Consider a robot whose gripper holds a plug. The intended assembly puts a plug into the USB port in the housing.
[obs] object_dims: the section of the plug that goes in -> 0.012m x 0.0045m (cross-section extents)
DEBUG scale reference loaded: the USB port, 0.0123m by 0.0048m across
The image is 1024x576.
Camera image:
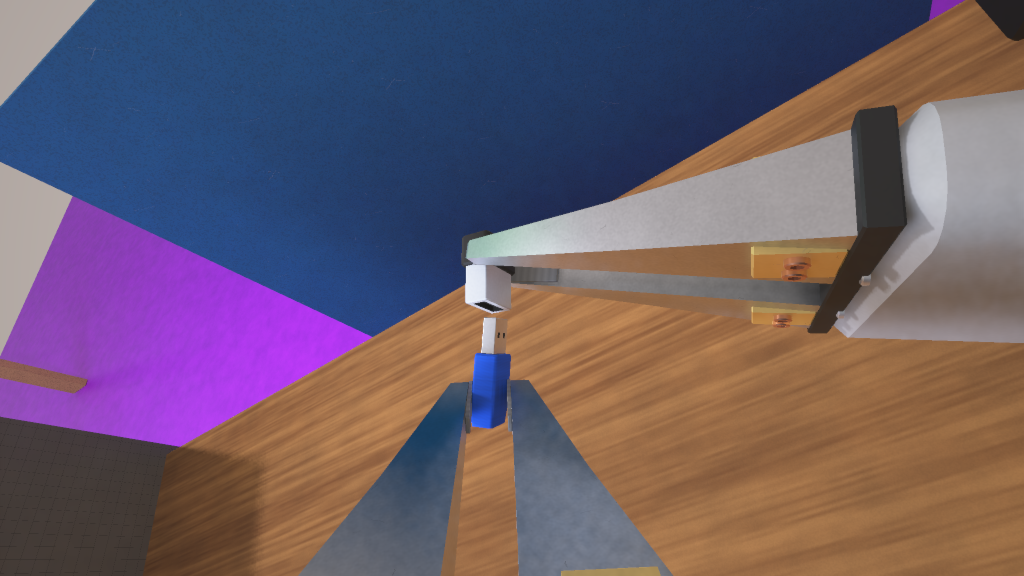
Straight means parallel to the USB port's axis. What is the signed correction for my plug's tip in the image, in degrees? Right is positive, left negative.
-4°
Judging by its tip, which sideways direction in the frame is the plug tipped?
Right
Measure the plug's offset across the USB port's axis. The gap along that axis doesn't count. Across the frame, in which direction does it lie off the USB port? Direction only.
right
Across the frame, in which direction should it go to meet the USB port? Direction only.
left
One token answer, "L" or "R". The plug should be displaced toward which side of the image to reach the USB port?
L
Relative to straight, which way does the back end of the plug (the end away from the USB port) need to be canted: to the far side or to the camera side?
Camera side
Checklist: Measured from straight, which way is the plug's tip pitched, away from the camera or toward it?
The tip is pitched 13° toward the camera.
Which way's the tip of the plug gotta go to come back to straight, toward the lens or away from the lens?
Away
